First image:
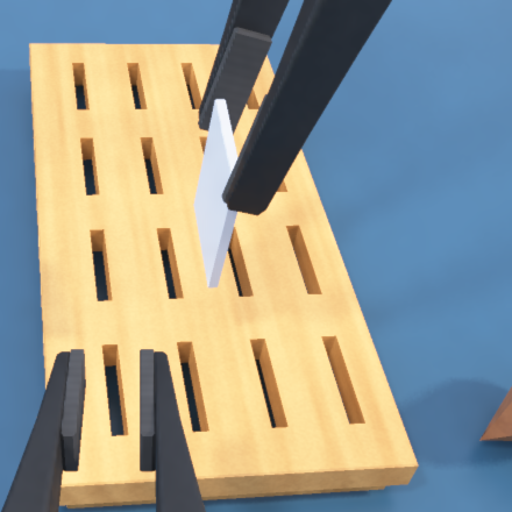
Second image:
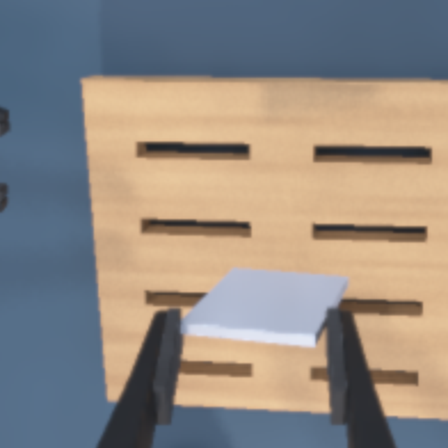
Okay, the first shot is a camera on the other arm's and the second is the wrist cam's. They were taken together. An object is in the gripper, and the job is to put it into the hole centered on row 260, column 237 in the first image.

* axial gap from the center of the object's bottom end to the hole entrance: 20.2 mm
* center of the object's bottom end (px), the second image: (290, 276)
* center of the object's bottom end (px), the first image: (205, 245)
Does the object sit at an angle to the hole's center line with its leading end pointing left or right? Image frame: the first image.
left
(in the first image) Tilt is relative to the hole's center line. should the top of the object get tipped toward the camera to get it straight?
no
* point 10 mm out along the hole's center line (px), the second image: (365, 322)
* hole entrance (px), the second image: (366, 306)
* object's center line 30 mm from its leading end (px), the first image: (227, 148)
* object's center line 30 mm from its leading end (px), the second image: (248, 330)
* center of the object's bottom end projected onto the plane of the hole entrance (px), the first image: (194, 306)
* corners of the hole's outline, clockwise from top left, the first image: (221, 226), (235, 226), (253, 296), (239, 296)
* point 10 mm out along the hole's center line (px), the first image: (243, 231)
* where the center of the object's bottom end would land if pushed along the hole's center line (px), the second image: (299, 248)
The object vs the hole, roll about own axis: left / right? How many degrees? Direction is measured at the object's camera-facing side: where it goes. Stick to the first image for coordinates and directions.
0°
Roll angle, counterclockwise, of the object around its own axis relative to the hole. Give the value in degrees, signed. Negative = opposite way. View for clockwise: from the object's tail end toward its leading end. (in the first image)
0
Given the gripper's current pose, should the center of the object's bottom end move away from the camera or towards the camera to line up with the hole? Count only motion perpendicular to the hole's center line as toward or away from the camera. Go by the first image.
away
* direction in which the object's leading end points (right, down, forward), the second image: [0.25, -0.33, 0.91]
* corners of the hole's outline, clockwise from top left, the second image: (311, 297), (423, 301), (422, 316), (310, 312)
